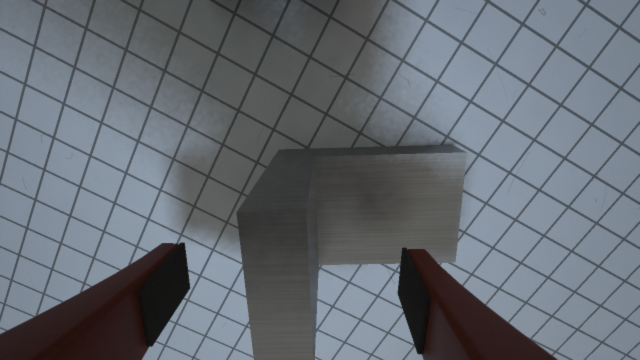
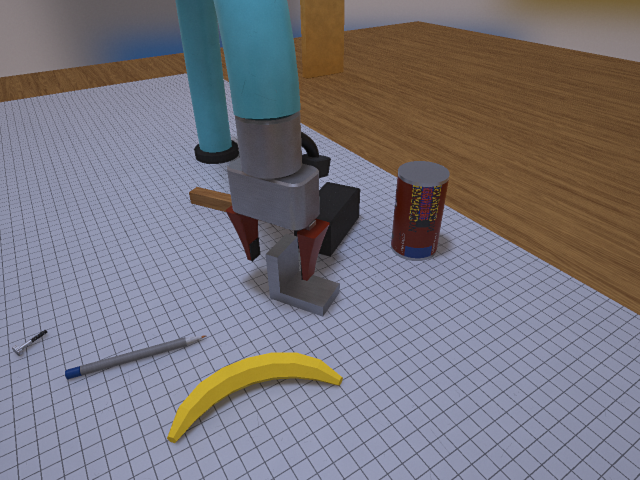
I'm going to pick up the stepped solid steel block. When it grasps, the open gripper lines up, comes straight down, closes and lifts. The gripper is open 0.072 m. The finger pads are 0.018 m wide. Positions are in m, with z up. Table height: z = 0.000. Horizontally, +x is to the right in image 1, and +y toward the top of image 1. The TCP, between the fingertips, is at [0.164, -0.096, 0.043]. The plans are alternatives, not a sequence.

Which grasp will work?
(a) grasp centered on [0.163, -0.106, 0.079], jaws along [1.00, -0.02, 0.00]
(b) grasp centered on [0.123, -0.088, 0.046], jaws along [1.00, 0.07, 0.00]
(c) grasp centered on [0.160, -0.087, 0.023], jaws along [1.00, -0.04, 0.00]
(c)

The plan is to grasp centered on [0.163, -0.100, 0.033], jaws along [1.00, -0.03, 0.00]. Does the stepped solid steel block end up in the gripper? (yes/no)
yes

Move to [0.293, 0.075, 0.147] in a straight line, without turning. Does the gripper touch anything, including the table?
Yes.

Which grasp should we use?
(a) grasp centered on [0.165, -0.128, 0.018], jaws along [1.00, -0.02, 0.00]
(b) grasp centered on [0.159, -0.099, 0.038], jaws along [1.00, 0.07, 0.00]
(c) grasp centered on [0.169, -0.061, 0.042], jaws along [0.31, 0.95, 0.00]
(b)

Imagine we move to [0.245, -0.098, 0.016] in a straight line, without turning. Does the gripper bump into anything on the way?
Yes
